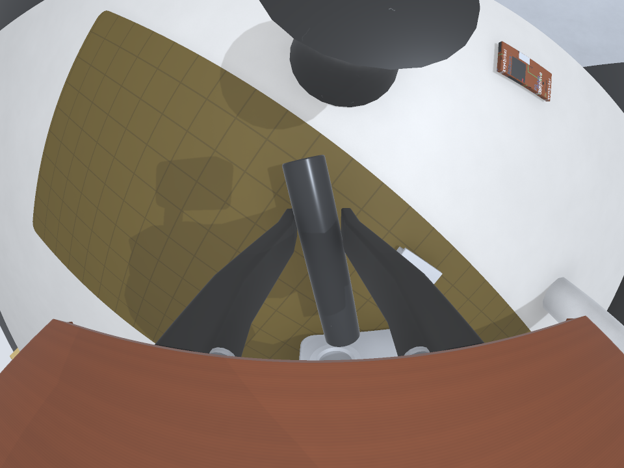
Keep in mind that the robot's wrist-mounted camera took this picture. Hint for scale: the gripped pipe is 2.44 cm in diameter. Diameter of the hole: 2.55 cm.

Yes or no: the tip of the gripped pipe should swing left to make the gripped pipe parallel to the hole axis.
yes

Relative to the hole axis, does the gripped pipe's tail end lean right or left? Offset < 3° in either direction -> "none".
left

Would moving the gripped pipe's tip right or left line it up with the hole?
left

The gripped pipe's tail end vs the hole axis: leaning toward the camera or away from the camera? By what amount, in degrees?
4° away

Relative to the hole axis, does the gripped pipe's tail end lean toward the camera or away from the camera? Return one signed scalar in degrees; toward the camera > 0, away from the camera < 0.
-4

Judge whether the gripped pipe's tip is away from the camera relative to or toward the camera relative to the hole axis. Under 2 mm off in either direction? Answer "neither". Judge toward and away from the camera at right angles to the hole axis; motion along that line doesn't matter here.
neither

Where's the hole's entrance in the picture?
(335, 360)

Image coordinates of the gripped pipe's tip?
(342, 335)

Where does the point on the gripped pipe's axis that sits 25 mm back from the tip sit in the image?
(336, 306)

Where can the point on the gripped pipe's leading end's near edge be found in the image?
(342, 346)

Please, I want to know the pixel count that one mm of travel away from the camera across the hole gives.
0.9

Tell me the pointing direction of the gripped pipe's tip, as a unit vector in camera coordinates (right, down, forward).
[0.22, 0.94, 0.25]

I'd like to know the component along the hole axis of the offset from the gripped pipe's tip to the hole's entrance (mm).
25.0

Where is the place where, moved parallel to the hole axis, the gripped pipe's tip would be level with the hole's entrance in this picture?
(342, 359)
